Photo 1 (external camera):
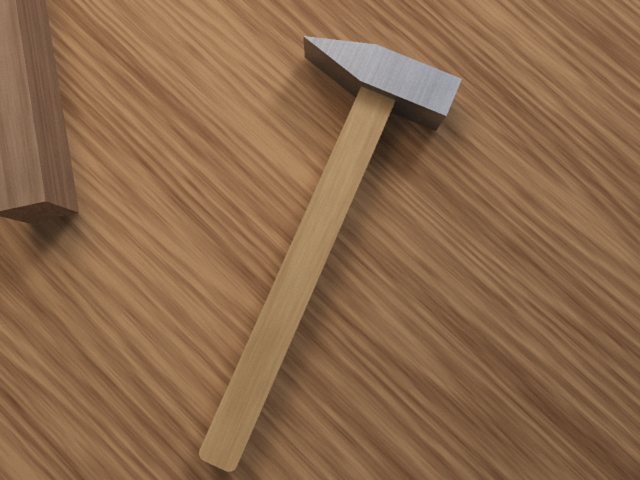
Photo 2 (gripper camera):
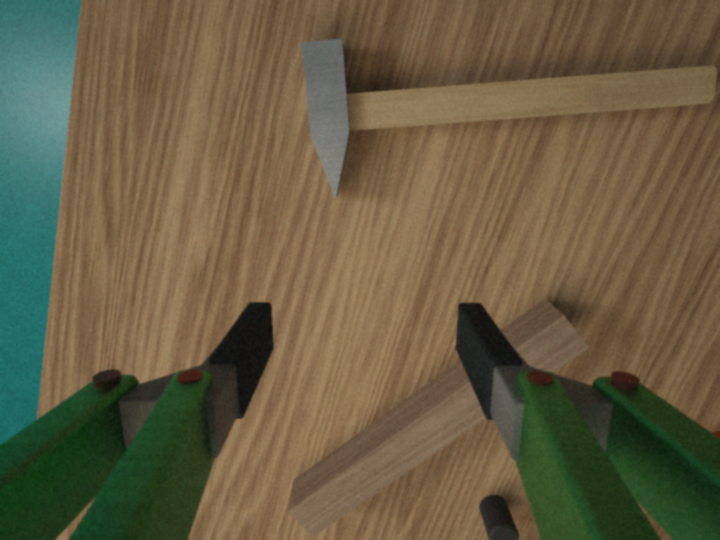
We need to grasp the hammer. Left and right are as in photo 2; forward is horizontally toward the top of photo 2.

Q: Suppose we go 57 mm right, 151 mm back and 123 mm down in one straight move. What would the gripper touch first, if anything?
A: Nothing
